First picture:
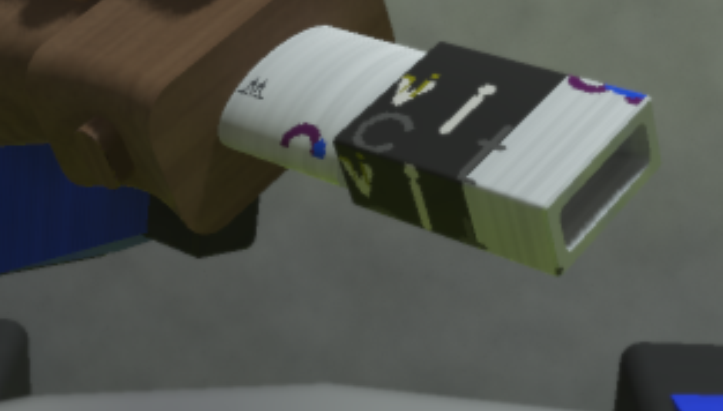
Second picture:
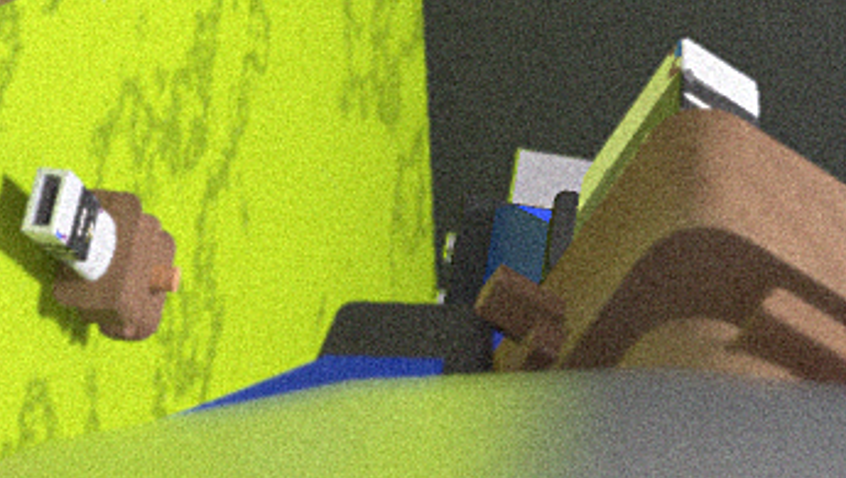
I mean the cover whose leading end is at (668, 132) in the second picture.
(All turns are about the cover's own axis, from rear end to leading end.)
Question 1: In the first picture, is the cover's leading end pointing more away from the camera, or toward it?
Toward
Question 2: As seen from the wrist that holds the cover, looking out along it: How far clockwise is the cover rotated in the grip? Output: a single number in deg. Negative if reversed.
31.4
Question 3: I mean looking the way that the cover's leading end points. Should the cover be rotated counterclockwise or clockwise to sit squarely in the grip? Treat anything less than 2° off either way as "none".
Counterclockwise
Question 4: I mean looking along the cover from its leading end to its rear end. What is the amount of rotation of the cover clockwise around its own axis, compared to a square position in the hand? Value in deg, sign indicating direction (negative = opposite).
-31.4
